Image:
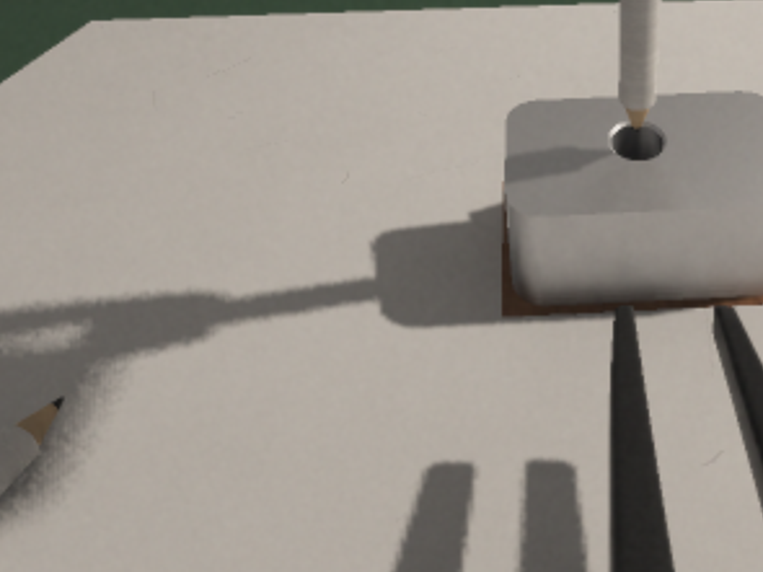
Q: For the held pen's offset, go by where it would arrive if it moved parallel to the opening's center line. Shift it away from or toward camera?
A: Away
